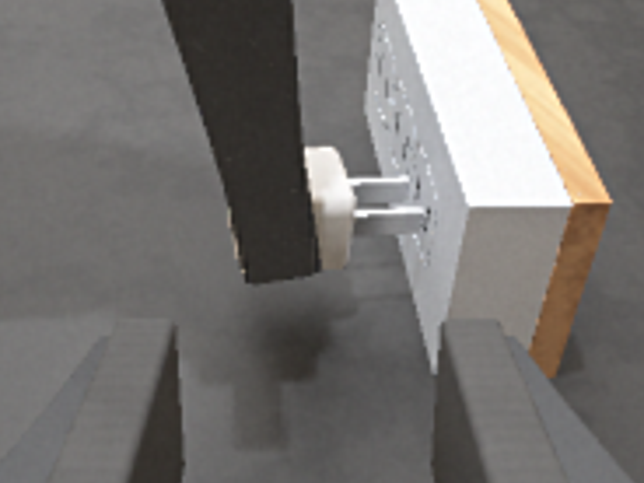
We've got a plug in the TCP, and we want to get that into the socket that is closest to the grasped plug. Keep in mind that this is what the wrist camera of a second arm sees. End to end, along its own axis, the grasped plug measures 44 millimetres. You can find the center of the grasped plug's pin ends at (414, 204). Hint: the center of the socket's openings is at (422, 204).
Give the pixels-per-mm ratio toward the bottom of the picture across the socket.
4.2
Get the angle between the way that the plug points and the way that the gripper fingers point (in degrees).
78
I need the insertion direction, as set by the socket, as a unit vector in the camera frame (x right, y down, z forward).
[0.99, -0.03, 0.11]
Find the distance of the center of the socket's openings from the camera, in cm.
24.9 cm
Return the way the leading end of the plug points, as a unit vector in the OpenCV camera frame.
[0.98, -0.08, 0.19]
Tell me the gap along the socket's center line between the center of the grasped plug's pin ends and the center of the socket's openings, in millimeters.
1.8
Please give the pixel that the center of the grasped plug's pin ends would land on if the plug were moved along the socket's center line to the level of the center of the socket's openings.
(421, 204)
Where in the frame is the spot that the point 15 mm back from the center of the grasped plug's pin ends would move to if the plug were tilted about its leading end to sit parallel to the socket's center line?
(354, 205)
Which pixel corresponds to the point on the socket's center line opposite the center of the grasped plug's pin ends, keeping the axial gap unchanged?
(415, 205)
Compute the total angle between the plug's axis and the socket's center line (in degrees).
6
